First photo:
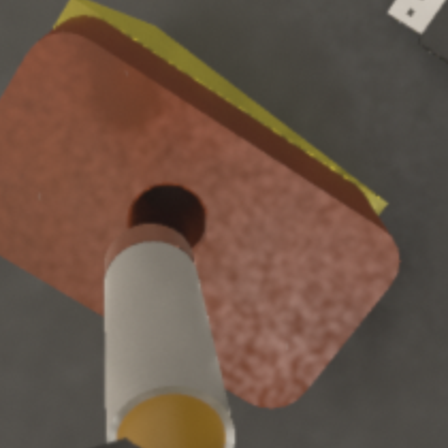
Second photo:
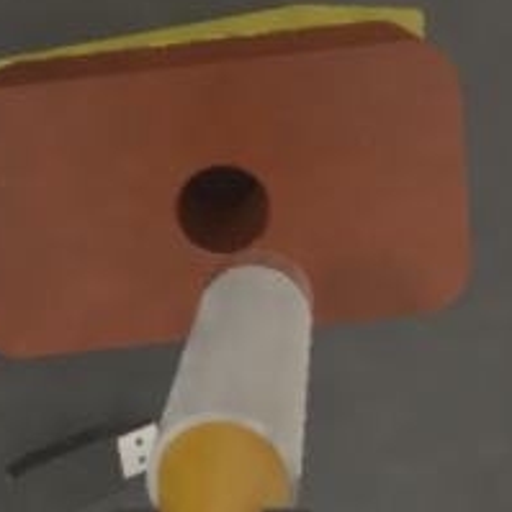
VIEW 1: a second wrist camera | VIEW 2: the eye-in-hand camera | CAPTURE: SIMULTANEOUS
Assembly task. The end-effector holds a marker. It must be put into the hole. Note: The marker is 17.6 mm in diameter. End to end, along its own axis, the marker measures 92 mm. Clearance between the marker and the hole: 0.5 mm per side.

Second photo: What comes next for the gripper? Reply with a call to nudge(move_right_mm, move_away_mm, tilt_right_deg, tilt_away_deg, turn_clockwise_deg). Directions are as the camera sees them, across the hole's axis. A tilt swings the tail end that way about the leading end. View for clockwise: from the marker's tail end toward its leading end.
nudge(-5.3, -3.1, 7, 0, 0)
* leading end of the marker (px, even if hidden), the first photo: (149, 263)
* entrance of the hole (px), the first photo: (167, 222)
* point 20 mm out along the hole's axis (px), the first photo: (165, 251)
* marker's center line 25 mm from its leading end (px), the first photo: (156, 326)
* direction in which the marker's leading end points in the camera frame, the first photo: [-0.08, -0.37, 0.92]
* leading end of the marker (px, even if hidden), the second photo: (258, 296)
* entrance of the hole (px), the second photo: (222, 211)
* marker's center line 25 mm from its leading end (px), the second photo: (245, 362)
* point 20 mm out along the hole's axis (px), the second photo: (223, 242)
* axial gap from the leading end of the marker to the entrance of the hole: 40.6 mm
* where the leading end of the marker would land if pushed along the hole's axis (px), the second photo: (250, 224)
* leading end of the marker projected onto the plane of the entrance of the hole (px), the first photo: (157, 200)
